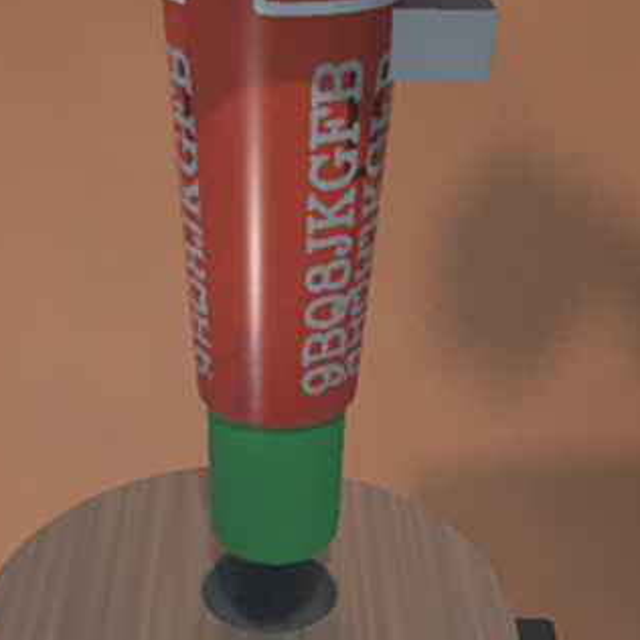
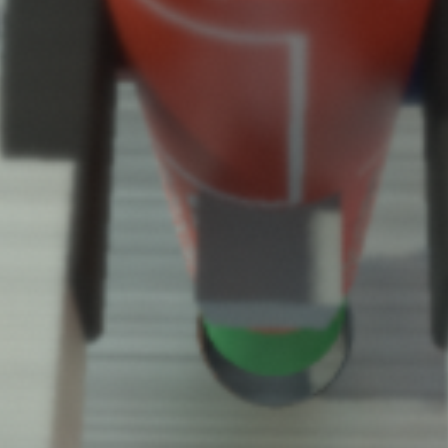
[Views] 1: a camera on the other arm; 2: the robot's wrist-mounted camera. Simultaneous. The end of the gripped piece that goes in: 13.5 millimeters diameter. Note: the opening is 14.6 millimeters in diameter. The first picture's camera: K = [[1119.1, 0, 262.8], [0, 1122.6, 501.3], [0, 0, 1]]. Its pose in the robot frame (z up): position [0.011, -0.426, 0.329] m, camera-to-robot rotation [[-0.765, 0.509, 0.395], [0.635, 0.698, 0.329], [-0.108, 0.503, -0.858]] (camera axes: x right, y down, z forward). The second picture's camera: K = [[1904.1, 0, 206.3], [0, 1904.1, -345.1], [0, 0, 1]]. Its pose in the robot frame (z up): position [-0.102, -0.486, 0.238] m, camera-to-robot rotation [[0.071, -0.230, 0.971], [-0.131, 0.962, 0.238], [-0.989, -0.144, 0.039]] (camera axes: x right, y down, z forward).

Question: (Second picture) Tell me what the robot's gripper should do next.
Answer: It's lined up and straight, so guide it straight in.
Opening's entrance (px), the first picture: (269, 586)
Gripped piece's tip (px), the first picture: (274, 526)
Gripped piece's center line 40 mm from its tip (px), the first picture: (280, 142)
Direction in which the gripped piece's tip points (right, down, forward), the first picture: [-0.01, 0.82, 0.58]
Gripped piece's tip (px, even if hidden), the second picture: (273, 304)
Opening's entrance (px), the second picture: (274, 326)
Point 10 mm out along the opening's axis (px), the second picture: (274, 293)
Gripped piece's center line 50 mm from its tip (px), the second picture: (270, 88)
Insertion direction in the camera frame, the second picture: [0.03, 0.59, 0.81]
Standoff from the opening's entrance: 8 mm
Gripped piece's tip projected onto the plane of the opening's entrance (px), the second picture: (273, 330)
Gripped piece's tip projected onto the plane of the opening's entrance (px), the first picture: (273, 586)
